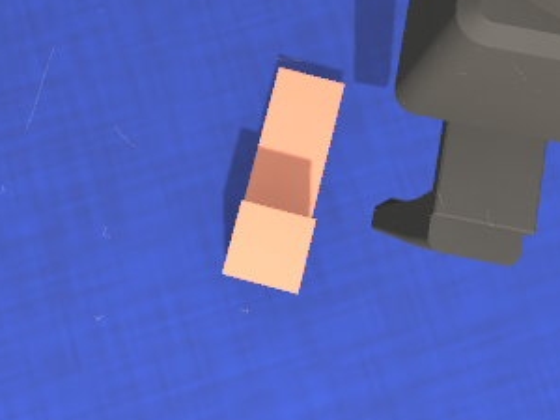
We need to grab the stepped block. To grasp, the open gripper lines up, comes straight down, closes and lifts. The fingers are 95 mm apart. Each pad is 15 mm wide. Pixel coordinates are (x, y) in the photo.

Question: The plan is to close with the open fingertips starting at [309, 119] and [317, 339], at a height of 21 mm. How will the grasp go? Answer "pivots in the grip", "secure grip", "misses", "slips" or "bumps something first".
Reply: slips
